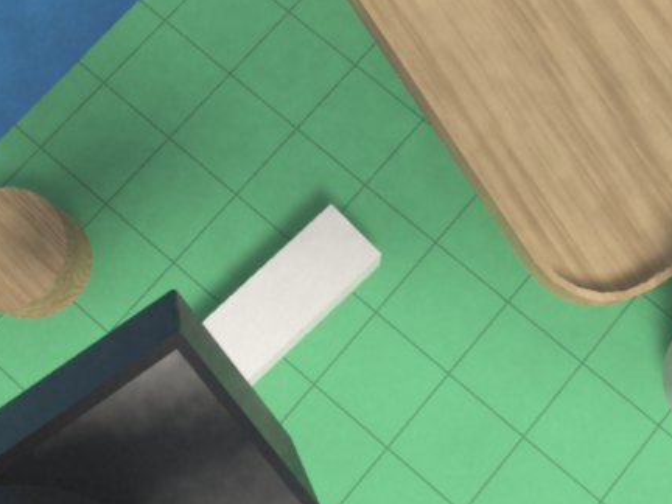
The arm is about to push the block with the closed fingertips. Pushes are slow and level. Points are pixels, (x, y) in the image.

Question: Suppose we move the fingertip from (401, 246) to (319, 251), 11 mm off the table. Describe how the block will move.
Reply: It slides, and turns counterclockwise by about 15° (seen from above).

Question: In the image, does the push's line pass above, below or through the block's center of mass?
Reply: Above it
